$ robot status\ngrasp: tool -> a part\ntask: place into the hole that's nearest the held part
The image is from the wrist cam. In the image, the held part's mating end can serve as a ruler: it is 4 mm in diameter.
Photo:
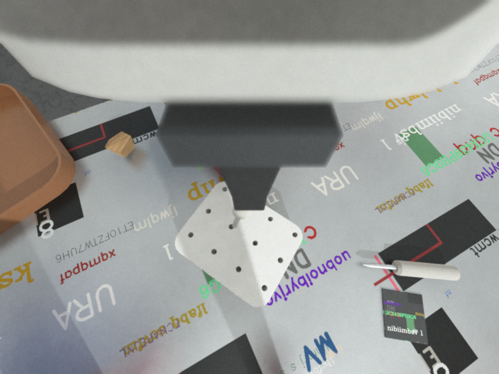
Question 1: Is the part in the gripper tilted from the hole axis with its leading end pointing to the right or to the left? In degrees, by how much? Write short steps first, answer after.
Leading end at (233, 228)
30 mm back along its center line: (240, 211)
If it were straight, that would be at (230, 222)
The difference has a component of 9.4 px to the right
At about 1.41 px/mm, that's 9.4 / 1.41 = 6.7 mm
Its rear end leans asin(6.7 / 30) = 13° that way, so its leading end points to the left
Answer: left, 13°
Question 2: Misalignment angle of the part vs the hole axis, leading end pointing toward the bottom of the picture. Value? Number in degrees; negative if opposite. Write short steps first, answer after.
Leading end at (233, 228)
30 mm back along its center line: (240, 211)
If it were straight, that would be at (230, 222)
The difference has a component of 11.4 px toward the top of the picture
At about 1.4 px/mm, that's 11.4 / 1.4 = 8.1 mm
Its rear end leans asin(8.1 / 30) = 16° that way, so its leading end points toward the bottom of the picture
Answer: 16
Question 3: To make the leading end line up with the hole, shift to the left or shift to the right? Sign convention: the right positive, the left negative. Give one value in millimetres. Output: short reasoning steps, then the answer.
Leading end at (233, 228), hole at (231, 226)
Gap along the axis ≈ 5.3 mm
Pushed straight in, it lands at (233, 229)
Its miss has a component of 2.7 px to the right
Scale that way ≈ 1.16 px/mm
Offset = 2.7 / 1.16 = 2.3 mm
Answer: -2.3
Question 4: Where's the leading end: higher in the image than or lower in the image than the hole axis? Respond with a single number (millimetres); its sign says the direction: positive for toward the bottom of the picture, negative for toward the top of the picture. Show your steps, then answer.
Leading end at (233, 228), hole at (231, 226)
Gap along the axis ≈ 5.3 mm
Pushed straight in, it lands at (233, 229)
Its miss has a component of 2.6 px toward the bottom of the picture
Scale that way ≈ 1.17 px/mm
Offset = 2.6 / 1.17 = 2.2 mm
Answer: 2.2
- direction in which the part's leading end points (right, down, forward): [-0.24, 0.56, 0.79]
